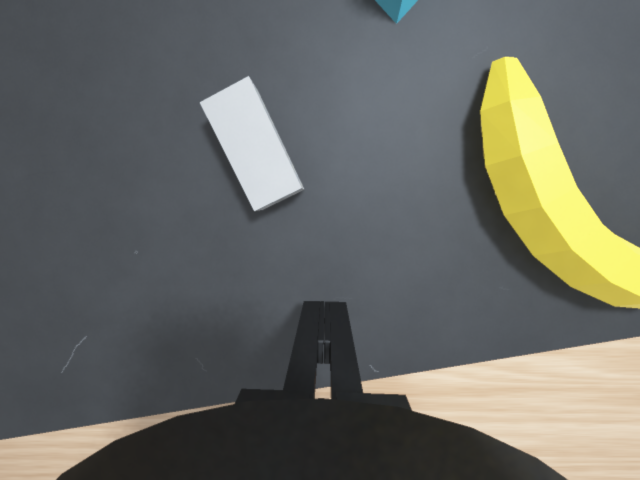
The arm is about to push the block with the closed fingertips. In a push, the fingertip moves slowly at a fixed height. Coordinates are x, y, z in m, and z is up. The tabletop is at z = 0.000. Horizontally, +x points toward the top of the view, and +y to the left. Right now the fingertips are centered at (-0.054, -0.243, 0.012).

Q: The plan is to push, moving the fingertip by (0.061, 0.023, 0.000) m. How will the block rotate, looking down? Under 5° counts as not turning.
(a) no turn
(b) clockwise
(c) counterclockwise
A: a

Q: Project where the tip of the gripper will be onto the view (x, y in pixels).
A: (279, 192)

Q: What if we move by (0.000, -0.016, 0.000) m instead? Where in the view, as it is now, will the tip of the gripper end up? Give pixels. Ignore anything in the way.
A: (354, 309)
